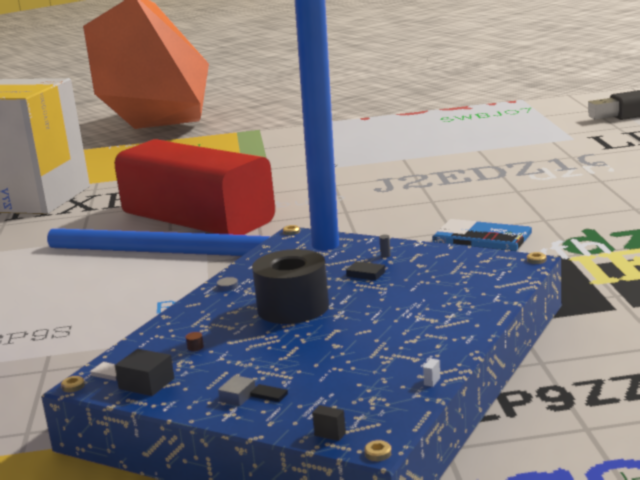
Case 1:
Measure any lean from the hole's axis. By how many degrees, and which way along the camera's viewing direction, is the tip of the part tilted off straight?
6° away from the camera

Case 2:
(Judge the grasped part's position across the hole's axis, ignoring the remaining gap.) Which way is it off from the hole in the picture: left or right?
Right

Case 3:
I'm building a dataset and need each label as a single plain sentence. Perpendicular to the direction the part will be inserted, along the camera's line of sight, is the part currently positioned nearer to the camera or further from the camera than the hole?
It is positioned further from the camera.
